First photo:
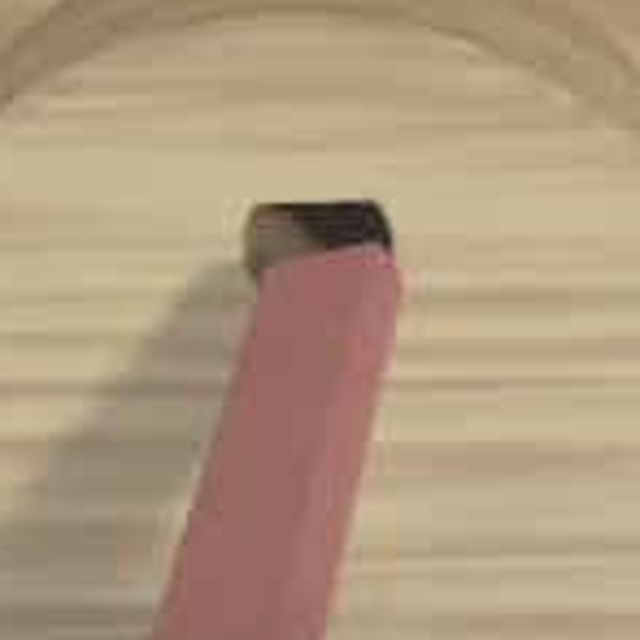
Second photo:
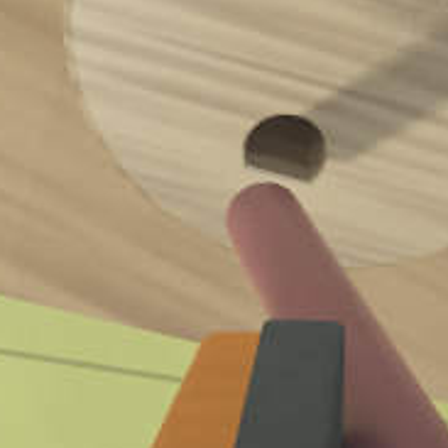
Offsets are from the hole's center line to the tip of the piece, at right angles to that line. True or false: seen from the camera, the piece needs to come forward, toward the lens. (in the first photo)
False
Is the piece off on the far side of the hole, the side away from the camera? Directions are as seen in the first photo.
No
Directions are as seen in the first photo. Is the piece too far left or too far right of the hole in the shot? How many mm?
Right, 1 mm
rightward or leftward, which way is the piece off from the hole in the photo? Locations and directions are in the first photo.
rightward
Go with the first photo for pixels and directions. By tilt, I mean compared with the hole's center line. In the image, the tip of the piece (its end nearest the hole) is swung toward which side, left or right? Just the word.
right
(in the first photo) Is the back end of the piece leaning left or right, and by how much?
Left, 6.2°
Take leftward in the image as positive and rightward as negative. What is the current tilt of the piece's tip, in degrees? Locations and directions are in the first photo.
-6.2°
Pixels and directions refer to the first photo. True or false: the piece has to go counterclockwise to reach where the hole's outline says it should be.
False.
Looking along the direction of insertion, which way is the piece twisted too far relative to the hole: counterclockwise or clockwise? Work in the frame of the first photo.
counterclockwise
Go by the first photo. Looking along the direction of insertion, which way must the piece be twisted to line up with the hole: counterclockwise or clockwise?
clockwise
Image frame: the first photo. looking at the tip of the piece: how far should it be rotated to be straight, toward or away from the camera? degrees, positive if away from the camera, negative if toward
+14.6°
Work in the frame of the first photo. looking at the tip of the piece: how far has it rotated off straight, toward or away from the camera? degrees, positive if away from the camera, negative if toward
-14.6°
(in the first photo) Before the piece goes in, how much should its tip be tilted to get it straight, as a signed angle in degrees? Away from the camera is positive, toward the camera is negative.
+14.6°
